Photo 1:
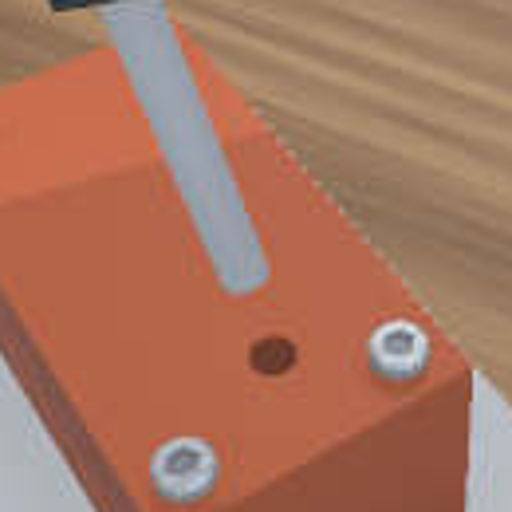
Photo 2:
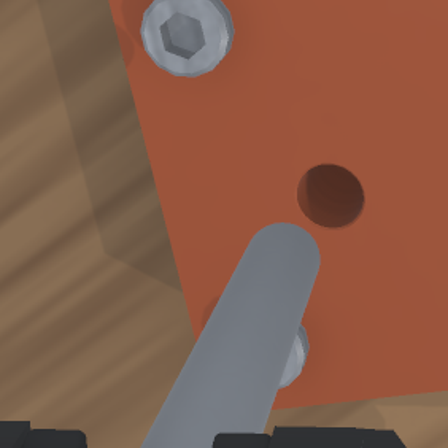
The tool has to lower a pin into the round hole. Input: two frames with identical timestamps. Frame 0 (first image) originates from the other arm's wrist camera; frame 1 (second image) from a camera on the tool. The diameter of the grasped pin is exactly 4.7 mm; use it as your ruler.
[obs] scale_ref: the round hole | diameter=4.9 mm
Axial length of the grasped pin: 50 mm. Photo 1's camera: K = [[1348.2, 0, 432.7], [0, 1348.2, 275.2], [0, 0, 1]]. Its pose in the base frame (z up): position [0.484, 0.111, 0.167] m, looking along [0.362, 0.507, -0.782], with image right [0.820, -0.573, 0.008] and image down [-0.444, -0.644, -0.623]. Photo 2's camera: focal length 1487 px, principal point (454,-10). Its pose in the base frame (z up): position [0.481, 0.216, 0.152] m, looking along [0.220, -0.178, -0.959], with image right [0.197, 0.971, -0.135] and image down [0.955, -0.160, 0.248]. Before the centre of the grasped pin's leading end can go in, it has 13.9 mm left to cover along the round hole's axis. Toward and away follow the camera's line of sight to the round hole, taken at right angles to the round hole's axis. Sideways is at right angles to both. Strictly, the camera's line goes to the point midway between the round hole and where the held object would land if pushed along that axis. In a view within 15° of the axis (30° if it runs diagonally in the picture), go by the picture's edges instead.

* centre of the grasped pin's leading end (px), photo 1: (244,274)
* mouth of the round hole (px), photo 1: (272,355)
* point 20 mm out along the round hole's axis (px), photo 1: (254,228)
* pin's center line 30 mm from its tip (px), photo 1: (137,21)
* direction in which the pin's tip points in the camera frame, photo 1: [0.18, 0.66, 0.73]
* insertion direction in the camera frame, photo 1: [-0.01, 0.62, 0.78]
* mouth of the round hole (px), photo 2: (329,196)
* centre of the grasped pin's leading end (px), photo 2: (283,258)
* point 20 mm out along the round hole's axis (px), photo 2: (256,325)
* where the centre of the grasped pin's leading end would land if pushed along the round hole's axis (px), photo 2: (330,177)
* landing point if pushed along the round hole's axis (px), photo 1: (258,359)
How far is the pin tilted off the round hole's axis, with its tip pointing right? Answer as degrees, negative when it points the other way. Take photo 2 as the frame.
-2.2
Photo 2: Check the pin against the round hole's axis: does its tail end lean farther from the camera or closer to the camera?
closer
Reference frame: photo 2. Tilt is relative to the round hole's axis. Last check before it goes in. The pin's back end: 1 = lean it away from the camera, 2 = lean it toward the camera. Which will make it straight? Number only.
1
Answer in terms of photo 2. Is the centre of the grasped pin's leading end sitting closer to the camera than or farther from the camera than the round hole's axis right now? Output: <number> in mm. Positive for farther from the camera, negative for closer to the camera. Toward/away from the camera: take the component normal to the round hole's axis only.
-1
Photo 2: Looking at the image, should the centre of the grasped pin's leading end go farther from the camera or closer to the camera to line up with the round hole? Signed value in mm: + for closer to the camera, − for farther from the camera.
-1
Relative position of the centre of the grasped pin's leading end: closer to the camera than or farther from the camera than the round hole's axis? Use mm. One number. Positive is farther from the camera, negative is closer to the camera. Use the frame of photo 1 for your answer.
0
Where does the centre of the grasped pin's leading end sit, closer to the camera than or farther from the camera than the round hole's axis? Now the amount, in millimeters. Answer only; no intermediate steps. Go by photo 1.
0 mm
